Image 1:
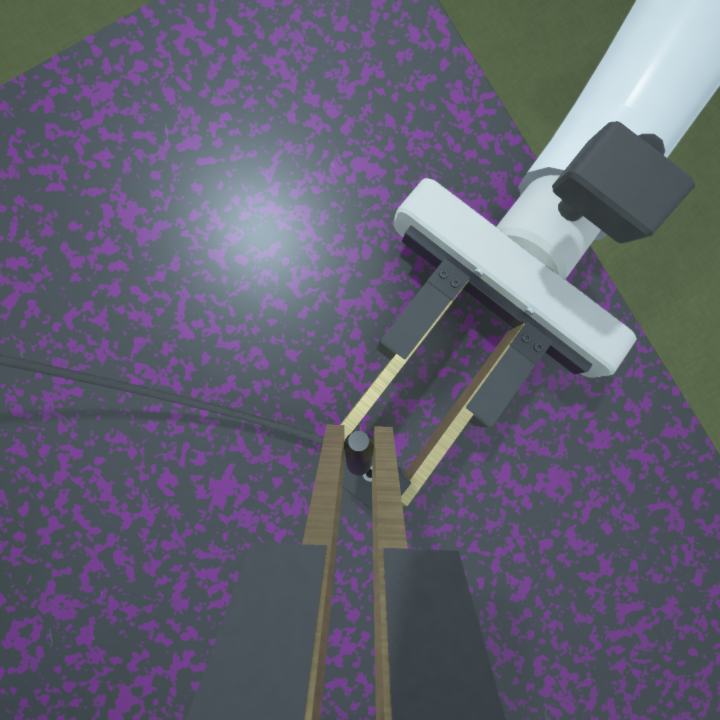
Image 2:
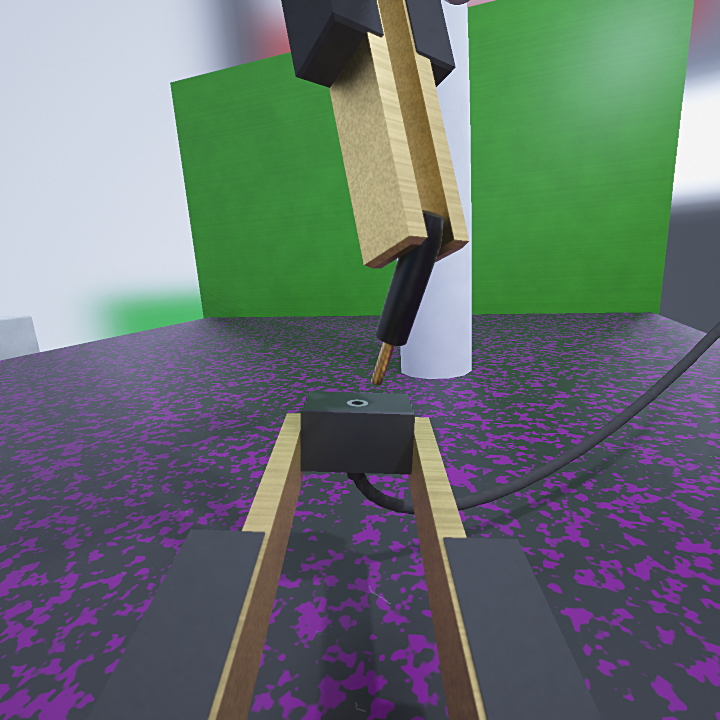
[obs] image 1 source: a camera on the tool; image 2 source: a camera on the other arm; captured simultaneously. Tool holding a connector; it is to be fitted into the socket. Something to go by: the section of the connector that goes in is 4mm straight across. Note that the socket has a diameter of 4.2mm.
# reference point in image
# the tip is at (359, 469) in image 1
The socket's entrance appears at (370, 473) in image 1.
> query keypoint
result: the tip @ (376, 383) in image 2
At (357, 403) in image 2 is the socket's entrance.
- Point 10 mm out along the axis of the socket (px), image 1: (370, 478)
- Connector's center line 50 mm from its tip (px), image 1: (358, 445)
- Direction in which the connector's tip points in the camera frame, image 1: [0.00, 0.41, 0.91]
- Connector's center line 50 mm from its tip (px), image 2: (423, 239)
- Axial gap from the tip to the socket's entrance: 7.2 mm
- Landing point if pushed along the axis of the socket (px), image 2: (375, 403)
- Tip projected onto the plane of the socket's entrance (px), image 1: (359, 466)
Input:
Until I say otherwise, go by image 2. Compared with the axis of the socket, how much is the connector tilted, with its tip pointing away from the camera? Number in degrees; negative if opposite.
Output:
17.3
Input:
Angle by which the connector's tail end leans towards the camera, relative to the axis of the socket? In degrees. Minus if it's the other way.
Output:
17.3
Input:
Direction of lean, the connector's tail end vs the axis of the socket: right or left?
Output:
Right
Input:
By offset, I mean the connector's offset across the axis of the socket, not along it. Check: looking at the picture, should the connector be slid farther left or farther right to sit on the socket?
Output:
Farther left
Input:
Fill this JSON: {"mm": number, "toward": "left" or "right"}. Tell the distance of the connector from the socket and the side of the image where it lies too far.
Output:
{"mm": 6.1, "toward": "right"}
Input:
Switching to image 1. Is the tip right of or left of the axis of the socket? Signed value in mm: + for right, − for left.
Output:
-5.2
